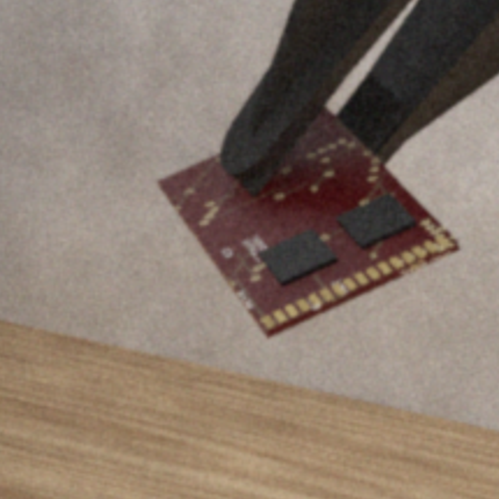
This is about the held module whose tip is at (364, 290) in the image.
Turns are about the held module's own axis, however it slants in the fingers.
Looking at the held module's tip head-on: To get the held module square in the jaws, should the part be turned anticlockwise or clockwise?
Anticlockwise
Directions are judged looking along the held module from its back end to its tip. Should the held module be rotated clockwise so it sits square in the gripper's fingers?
Yes
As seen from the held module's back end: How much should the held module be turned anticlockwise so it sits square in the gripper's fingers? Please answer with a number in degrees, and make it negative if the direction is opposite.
-32
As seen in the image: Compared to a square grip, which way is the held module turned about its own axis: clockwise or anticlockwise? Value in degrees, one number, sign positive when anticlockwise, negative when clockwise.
-32
